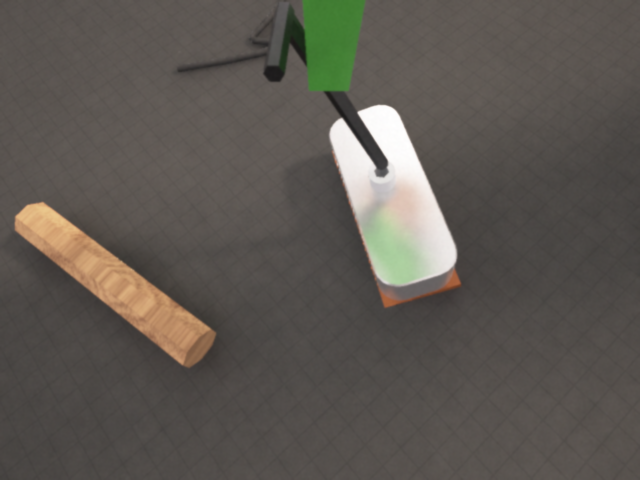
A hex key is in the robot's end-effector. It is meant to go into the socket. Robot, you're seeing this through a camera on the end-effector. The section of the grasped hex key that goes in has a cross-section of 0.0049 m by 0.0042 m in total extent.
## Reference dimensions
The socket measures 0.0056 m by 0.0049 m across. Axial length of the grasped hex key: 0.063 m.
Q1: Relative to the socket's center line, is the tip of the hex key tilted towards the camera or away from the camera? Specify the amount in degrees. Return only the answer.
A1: Towards, 11°
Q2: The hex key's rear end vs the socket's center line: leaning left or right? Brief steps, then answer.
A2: Tip at (383, 165)
50 mm back along its center line: (307, 50)
If it were straight, that would be at (369, 55)
The difference has a component of 62.7 px left
At about 4.02 px/mm, that's 62.7 / 4.02 = 15.6 mm
Its rear end leans asin(15.6 / 50) = 18° that way, so its tip points right
=> Left
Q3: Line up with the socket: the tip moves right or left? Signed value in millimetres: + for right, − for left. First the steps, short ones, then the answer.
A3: Tip at (383, 165), socket at (381, 171)
Gap along the axis ≈ 3.6 mm
Pushed straight in, it lands at (383, 170)
Its miss has a component of 2.5 px right
Scale that way ≈ 2.89 px/mm
Offset = 2.5 / 2.89 = 0.9 mm
=> -0.9
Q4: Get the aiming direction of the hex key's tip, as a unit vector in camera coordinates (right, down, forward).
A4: [0.50, 0.47, 0.72]
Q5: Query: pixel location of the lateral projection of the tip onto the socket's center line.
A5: (380, 166)
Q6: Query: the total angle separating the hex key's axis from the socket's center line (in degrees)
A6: 21°
